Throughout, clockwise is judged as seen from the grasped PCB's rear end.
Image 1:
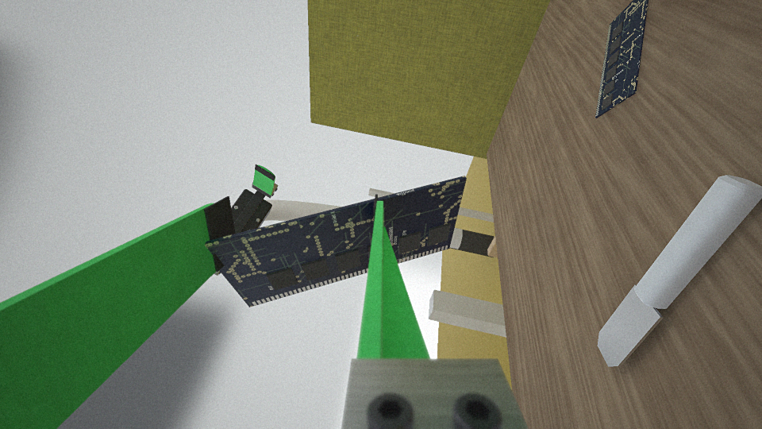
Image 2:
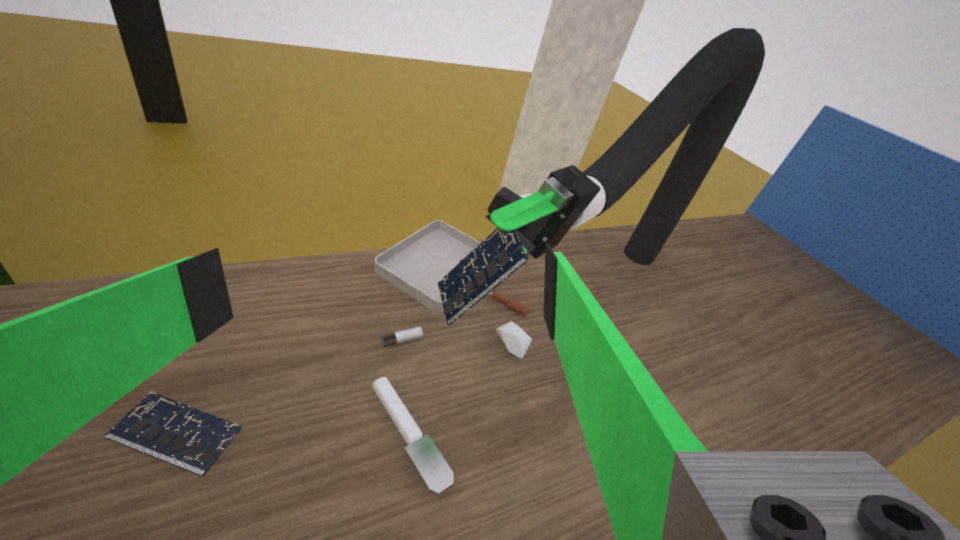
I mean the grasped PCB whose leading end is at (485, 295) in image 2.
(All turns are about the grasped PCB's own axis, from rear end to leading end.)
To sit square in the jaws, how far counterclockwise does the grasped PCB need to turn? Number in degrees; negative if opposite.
-18
